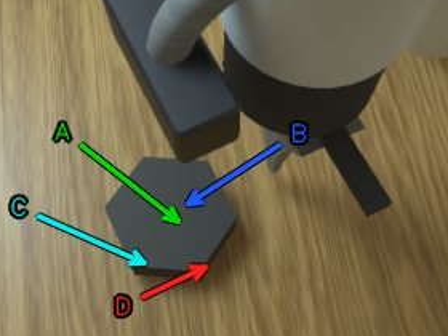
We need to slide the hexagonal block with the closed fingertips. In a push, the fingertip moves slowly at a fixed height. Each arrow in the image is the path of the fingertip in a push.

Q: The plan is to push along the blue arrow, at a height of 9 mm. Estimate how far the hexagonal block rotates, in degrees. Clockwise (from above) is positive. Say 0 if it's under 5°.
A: 0
